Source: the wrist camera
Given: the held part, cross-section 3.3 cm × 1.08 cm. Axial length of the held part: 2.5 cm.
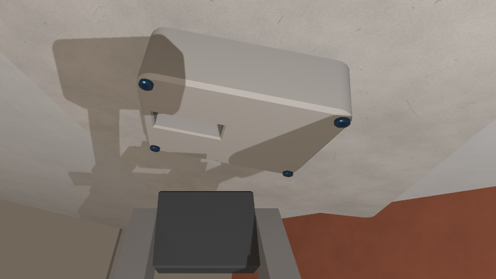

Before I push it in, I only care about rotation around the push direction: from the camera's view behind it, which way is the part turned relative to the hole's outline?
Counterclockwise
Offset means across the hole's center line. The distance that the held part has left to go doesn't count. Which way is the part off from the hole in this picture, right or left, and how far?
Right, 13.5 mm
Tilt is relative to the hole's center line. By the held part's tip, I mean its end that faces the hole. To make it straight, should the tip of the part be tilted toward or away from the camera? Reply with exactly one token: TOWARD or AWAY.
TOWARD
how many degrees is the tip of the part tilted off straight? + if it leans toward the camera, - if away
-7.5°
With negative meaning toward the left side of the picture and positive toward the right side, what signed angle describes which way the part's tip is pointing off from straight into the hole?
-8.7°
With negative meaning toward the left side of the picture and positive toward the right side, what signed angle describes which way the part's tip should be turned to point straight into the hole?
+8.7°
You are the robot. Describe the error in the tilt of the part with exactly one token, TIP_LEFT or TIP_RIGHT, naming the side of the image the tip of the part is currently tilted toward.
TIP_LEFT
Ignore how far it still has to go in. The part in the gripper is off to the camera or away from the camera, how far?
To the camera, 33.9 mm.
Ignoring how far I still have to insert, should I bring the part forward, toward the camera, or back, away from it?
I should bring it back.
